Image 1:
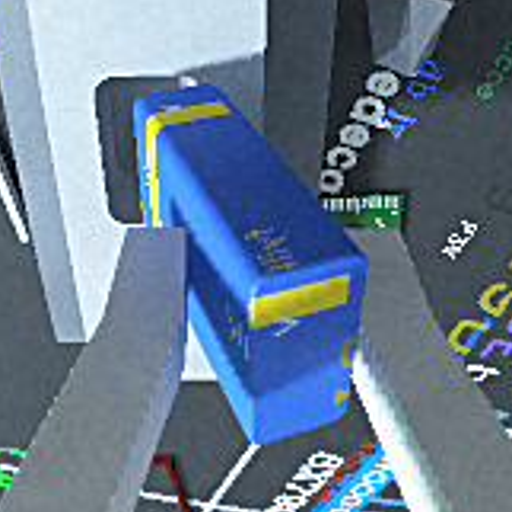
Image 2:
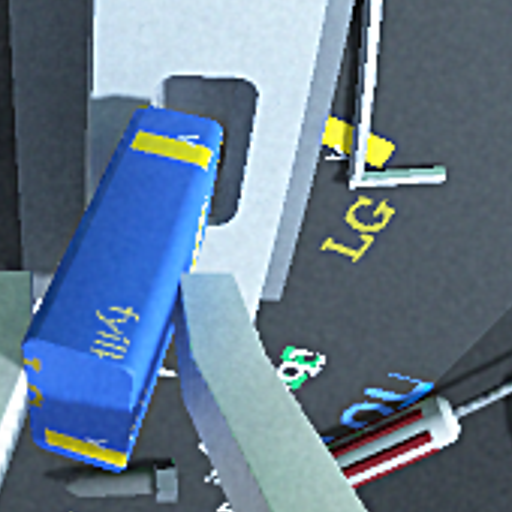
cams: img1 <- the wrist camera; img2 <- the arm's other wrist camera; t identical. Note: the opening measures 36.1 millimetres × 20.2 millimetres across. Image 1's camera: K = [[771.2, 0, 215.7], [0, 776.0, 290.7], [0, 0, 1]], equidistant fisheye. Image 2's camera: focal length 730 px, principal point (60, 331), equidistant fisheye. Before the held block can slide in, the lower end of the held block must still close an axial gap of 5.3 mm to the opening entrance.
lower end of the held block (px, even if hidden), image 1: (180, 165)
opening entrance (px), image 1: (151, 155)
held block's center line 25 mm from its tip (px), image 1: (227, 237)
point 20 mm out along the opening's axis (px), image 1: (144, 223)
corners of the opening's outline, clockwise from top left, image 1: (91, 77), (201, 74), (204, 224), (109, 225)
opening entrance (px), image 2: (198, 156)
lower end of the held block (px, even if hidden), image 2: (172, 177)
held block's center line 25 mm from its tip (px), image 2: (135, 269)
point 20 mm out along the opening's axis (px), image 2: (214, 219)
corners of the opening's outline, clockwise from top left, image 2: (154, 74), (261, 78), (234, 226), (142, 225)
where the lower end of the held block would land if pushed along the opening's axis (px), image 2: (169, 161)
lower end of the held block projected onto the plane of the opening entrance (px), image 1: (181, 148)
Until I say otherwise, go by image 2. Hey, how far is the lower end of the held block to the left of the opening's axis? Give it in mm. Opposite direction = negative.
6.0
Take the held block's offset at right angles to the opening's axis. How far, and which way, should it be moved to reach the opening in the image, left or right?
6.0 mm right
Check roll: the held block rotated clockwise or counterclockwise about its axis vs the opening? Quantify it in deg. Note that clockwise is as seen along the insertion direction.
0°
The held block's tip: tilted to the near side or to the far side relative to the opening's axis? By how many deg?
0°
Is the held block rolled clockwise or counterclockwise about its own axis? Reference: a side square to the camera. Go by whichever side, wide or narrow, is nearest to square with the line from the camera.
counterclockwise
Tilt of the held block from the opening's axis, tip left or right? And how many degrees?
21° right
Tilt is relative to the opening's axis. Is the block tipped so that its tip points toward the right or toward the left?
Its tip points toward the right.
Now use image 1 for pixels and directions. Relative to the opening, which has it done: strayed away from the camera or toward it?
toward
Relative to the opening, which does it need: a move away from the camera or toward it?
away
